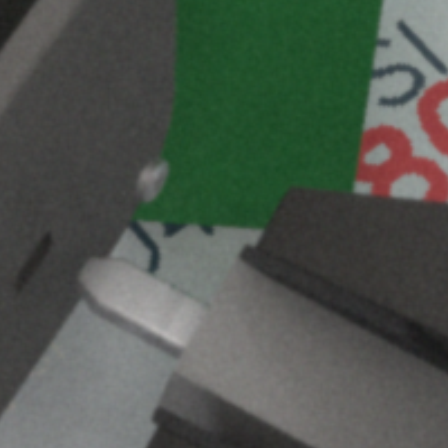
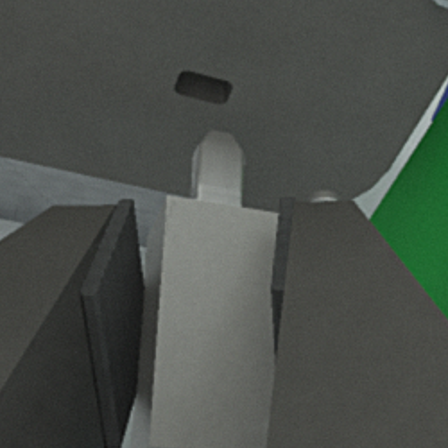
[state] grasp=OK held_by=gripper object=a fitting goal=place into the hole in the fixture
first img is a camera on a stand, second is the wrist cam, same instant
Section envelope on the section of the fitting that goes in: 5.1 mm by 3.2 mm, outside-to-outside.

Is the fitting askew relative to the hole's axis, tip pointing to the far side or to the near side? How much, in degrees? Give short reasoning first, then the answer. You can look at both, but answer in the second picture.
If it were straight, the fitting would be seen about 48° from end-on
It's seen about 58° from end-on
Its back end leans 58 - 48 = 10° to the far side, so its tip points to the near side
=> Near side, 10°
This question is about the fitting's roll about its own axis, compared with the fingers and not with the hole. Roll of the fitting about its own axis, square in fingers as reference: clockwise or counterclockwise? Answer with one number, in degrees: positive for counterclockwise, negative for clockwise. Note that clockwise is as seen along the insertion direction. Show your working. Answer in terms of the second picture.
Across its tip, its midline runs from (207, 133) to (231, 137)
Square in the fingers, that would run from (207, 135) to (231, 135)
So it's rolled about 21° clockwise
=> -21
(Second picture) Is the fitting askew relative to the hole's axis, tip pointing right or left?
Left
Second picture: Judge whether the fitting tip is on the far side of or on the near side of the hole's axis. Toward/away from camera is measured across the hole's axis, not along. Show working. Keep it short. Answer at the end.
The second picture: tip at (219, 135), hole at (203, 87)
The first picture: tip at (82, 271), hole at (33, 262)
Let g be the gap along the axis, d the offset away from the second picture's camera, and s the offset to the right in the second picture
s ≈ 2.2 mm
In the second picture it looks 5.0 mm out along the axis: 0.71 g + 0.71 d - 0.01 s = 5.0
In the first picture it looks 4.2 mm out along the axis: 0.96 g + 0.27 d + 0.05 s = 4.2
Solving: g = 3.2 mm, d = 3.9 mm
=> Far side
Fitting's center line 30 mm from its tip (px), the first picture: (382, 435)
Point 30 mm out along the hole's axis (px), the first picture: (335, 425)
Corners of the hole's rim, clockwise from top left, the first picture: (50, 226), (51, 247), (16, 298), (14, 278)
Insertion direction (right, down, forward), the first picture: [-0.85, -0.48, 0.22]
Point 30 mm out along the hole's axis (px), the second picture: (181, 320)
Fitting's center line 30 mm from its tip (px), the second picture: (207, 395)
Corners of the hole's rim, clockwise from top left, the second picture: (180, 68), (234, 82), (225, 106), (172, 92)
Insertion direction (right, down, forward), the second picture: [-0.08, -0.80, 0.59]
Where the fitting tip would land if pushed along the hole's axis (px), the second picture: (221, 114)
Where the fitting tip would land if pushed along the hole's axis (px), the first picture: (52, 255)
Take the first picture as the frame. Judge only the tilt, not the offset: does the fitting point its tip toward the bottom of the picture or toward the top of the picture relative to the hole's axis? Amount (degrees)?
0°
